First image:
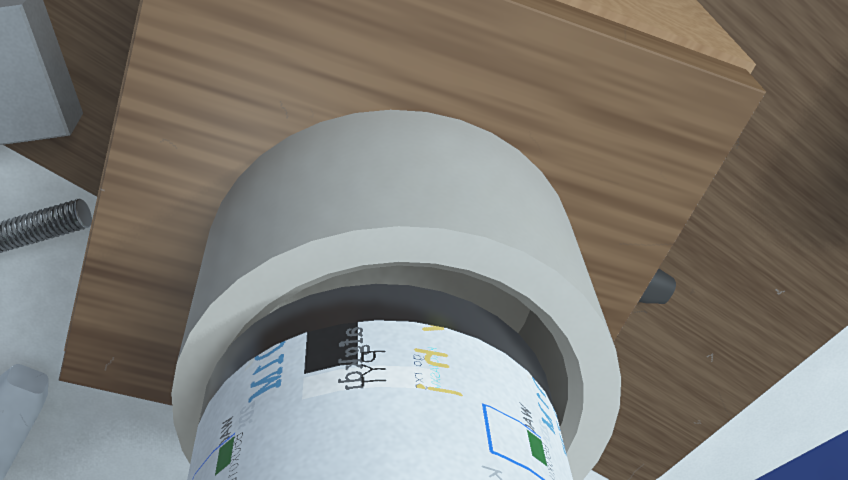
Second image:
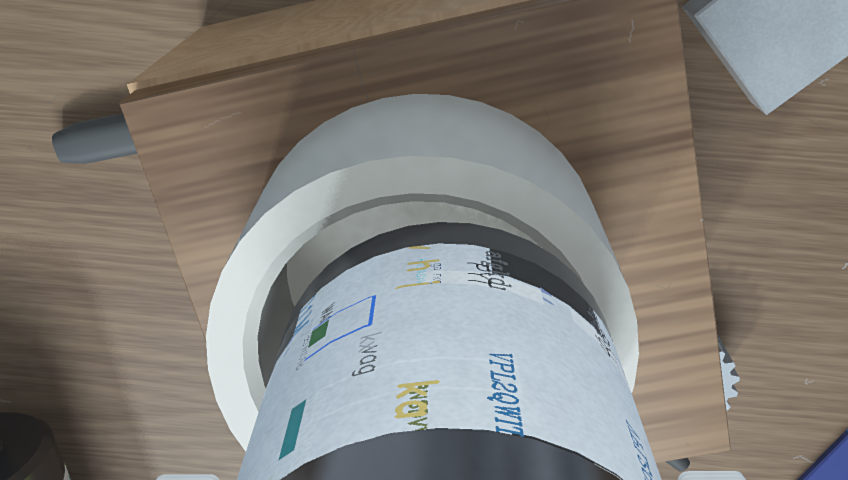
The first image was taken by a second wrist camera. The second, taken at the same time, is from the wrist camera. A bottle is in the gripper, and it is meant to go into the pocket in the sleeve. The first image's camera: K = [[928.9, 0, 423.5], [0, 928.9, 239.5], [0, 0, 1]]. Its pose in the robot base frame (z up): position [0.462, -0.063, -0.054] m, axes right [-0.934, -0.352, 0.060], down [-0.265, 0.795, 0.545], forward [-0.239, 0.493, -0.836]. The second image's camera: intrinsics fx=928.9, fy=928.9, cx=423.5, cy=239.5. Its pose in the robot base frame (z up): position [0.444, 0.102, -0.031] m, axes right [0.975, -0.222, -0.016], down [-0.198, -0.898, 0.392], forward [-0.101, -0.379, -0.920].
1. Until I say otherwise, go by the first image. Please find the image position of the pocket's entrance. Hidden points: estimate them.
x=399, y=414
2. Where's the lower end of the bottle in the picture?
x=378, y=415
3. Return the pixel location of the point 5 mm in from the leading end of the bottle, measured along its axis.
x=379, y=439
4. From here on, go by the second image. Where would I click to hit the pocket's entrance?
x=421, y=361
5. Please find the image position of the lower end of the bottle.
x=446, y=369
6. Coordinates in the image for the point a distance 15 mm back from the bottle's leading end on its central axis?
x=447, y=425
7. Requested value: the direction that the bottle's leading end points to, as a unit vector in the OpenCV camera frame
[0.02, -0.39, 0.92]
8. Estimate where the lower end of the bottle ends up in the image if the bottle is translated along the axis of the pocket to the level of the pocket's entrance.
x=446, y=362
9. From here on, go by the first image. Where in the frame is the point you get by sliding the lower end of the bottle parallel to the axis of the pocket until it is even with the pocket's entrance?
x=378, y=405
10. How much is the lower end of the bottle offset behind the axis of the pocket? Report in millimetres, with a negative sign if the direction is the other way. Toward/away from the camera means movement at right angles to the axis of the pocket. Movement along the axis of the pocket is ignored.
-2.2
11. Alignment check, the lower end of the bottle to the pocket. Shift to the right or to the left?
Right
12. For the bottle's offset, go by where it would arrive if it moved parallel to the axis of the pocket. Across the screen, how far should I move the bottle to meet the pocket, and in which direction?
3.2 mm to the right
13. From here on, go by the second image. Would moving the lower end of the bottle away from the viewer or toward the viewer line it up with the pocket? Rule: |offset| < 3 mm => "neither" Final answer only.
neither
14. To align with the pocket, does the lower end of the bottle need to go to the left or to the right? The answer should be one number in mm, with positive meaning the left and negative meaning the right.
3.9
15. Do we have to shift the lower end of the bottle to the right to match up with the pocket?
No
